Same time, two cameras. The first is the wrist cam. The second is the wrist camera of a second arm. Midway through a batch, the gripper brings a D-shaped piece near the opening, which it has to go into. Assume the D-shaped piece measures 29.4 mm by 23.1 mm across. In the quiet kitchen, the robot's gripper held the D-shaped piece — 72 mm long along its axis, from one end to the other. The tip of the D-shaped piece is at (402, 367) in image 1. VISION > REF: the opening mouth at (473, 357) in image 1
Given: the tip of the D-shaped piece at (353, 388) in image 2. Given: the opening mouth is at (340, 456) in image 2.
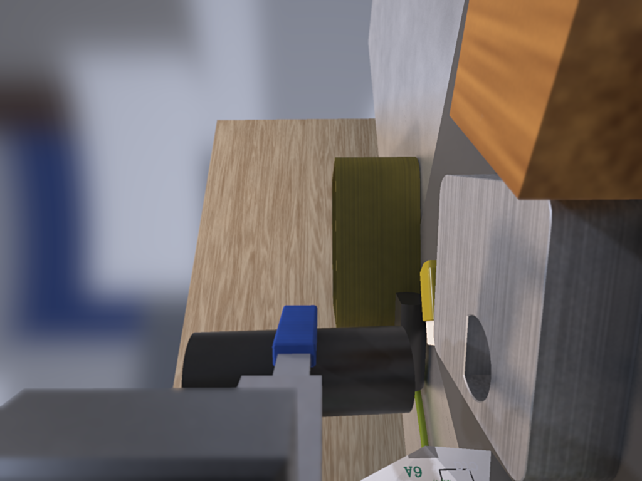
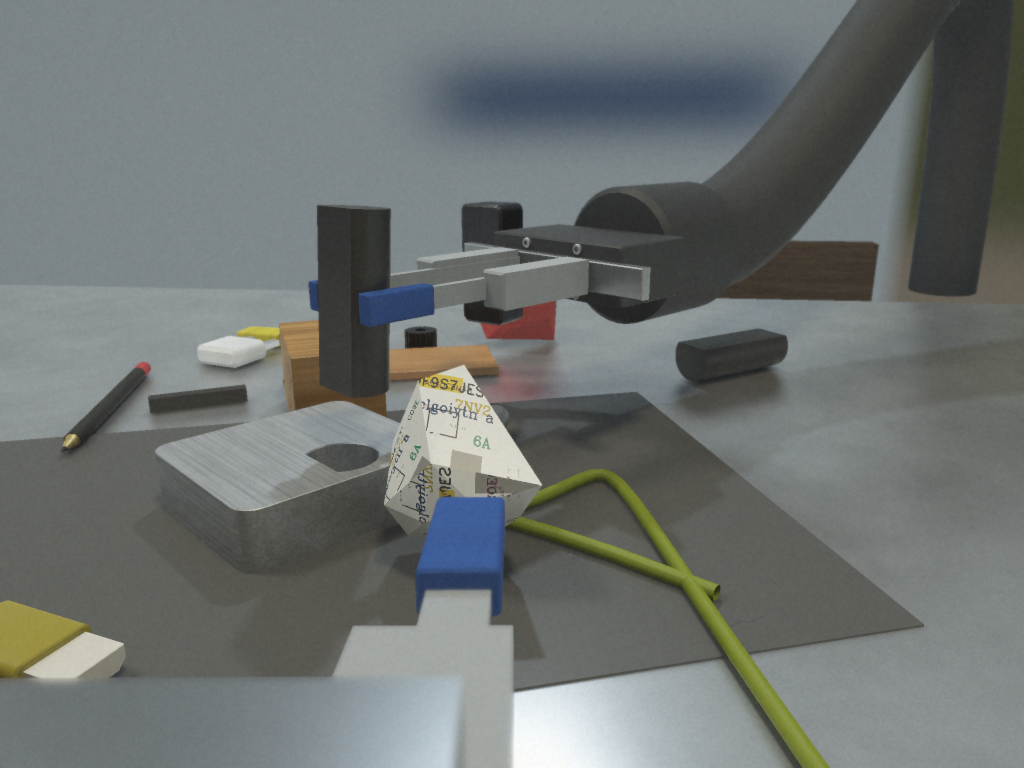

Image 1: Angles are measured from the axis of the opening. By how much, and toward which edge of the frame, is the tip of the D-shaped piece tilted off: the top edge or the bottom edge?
2° toward the top edge
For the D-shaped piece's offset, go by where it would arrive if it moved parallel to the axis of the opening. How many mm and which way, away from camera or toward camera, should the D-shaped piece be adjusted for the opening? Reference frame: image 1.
7.1 mm away from the camera.
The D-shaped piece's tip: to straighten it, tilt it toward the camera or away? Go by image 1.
Toward, by 4°.
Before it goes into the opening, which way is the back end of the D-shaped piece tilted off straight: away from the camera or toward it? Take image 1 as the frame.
The back end is tilted 4° toward the camera.
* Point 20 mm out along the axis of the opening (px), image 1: (419, 357)
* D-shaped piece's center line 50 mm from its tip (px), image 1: (259, 373)
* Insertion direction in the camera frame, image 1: [1.00, -0.01, -0.01]
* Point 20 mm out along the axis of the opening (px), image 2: (337, 410)
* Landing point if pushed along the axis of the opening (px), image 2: (357, 451)
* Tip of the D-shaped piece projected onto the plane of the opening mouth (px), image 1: (481, 367)
